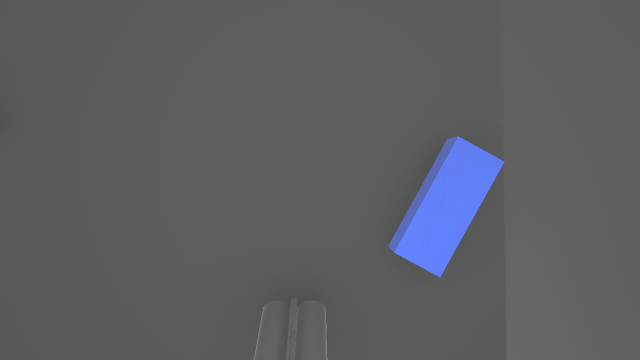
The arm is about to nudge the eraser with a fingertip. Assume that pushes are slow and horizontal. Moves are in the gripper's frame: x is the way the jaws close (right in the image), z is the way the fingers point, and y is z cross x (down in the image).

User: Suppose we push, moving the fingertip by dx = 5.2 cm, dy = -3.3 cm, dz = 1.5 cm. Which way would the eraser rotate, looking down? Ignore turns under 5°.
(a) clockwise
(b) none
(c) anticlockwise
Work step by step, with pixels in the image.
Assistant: The push goes from [294, 312] to [410, 232].
In the image, it goes mostly right.
The center of mass is at [443, 205].
The push's line passes through the center of mass.
Pushing right, through the center of mass, slides it with almost no turn.
Answer: b

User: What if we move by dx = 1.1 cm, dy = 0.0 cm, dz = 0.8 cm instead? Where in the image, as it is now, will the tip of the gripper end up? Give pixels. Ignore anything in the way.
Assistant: [319, 299]
